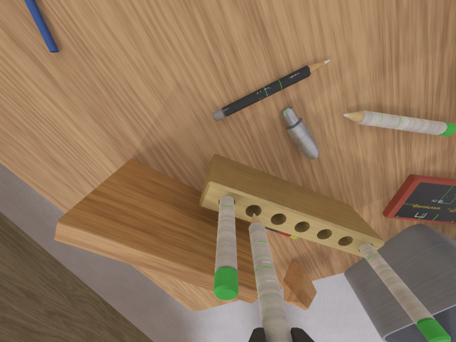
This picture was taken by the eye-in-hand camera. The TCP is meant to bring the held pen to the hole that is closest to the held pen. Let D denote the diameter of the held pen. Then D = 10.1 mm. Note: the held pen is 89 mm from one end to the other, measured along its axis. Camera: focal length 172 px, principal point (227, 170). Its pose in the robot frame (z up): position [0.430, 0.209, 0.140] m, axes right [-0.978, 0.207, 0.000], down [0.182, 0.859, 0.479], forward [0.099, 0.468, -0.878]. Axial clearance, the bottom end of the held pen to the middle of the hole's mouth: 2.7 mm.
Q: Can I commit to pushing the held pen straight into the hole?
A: Yes. It's lined up and straight, so push it straight in.

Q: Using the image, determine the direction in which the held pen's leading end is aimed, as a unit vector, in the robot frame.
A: [0.00, 0.00, -1.00]

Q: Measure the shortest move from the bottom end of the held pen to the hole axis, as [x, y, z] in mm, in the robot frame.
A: [0.0, 0.0, 0.0]

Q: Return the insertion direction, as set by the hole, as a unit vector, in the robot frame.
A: [0.00, 0.00, -1.00]

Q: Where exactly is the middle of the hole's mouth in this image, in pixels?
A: (253, 211)

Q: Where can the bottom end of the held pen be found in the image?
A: (254, 213)

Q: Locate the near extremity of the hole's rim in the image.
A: (252, 204)

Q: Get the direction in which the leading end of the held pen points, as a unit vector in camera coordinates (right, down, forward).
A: [0.00, -0.48, 0.88]

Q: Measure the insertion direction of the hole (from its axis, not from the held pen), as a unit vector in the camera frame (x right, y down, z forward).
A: [0.00, -0.48, 0.88]

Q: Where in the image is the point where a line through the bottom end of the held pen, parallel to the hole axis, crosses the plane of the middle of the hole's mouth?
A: (253, 211)

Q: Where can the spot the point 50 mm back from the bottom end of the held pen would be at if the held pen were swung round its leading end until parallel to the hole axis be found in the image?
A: (268, 292)
